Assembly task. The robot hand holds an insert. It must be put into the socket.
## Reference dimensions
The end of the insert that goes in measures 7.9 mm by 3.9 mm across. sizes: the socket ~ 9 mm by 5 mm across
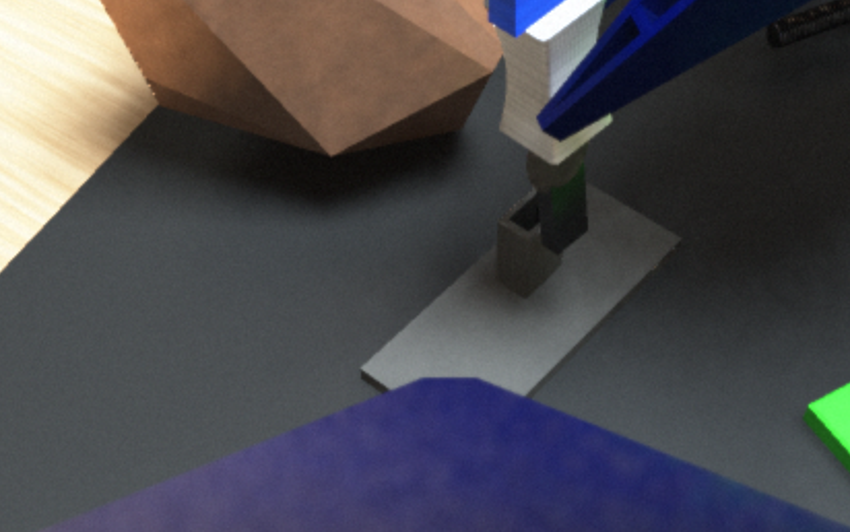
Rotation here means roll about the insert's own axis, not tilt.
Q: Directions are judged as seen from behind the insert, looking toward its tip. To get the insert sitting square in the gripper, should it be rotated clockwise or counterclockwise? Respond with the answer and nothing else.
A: clockwise
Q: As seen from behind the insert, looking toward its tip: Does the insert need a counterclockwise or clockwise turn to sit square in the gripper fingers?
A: clockwise
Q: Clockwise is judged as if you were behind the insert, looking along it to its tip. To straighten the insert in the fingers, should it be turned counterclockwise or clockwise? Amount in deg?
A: clockwise, 28°
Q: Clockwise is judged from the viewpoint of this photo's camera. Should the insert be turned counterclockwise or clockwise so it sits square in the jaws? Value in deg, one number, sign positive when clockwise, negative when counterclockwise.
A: 28
